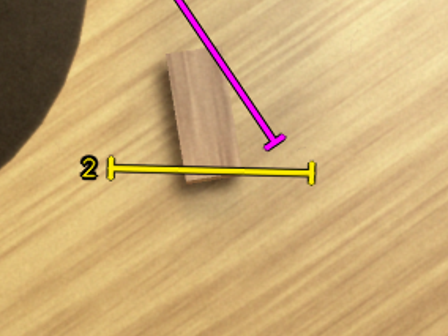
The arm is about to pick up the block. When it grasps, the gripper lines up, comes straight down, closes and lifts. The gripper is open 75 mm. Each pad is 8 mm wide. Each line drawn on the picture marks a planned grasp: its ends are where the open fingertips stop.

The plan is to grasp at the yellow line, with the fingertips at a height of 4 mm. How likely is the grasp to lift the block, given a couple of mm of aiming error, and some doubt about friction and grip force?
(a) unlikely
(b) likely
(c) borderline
b
